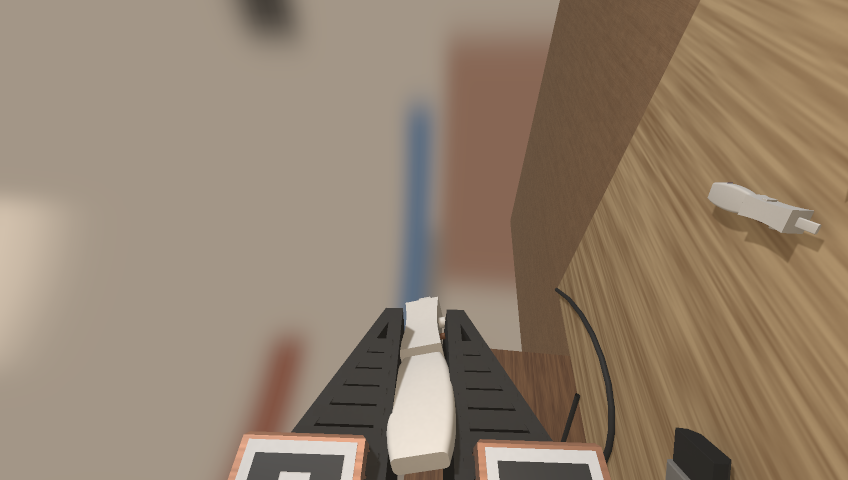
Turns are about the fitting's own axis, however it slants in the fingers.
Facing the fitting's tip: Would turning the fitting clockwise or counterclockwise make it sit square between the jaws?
counterclockwise
